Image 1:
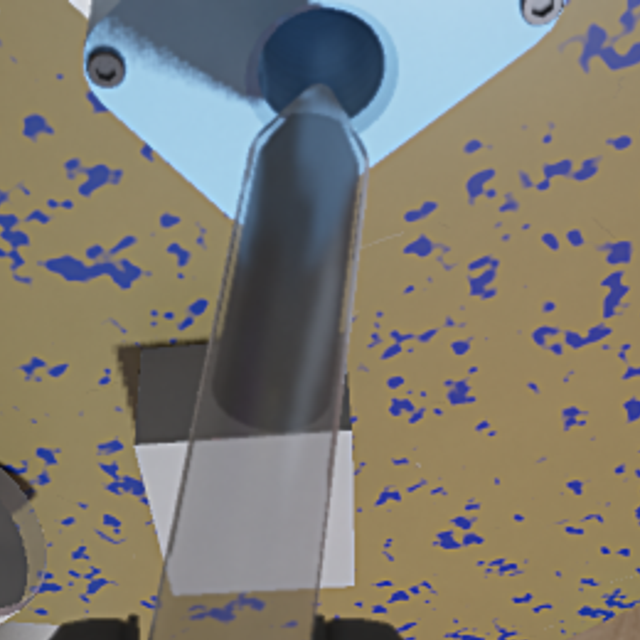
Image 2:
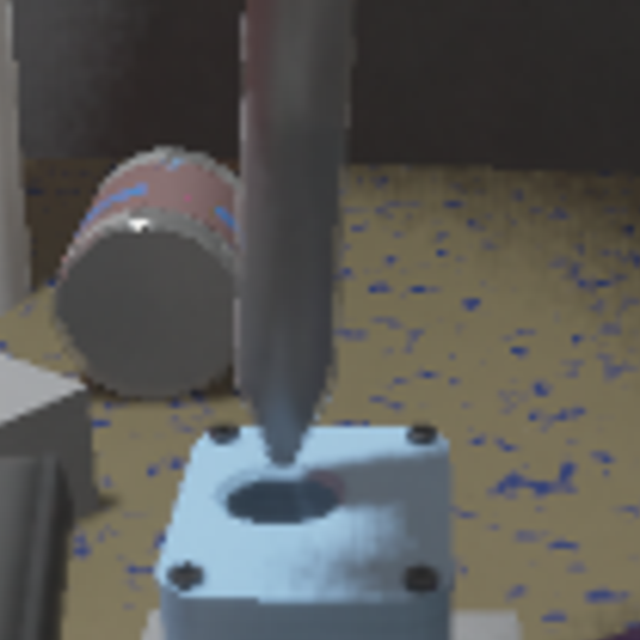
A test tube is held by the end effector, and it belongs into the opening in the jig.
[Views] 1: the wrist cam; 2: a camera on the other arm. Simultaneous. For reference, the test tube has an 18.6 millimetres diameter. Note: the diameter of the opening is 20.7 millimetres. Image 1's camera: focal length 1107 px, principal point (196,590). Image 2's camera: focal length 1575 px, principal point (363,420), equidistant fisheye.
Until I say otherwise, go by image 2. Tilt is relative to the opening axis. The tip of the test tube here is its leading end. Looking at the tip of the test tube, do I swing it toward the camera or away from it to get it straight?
Away
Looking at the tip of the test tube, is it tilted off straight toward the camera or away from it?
Toward
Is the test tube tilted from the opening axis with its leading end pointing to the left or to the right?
left
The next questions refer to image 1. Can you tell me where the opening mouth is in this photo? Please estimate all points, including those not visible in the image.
(321,77)
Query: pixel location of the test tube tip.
(318,97)
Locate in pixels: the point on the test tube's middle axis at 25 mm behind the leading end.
(301,203)
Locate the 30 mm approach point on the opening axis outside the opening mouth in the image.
(329,194)
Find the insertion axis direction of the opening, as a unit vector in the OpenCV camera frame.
[0.02, -0.83, 0.56]
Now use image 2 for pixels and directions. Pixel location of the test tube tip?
(282,466)
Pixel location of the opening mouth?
(281,492)
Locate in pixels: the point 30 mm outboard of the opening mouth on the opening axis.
(276,341)
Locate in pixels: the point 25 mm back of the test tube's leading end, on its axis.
(287,333)
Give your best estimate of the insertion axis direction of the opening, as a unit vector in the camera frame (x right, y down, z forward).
[0.01, 0.91, 0.42]
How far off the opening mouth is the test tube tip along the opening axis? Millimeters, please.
5 mm
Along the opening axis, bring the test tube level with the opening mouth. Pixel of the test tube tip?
(283,491)
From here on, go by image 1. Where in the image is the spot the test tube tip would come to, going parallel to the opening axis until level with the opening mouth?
(317,78)
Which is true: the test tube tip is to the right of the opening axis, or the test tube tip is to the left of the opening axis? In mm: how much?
1 mm left
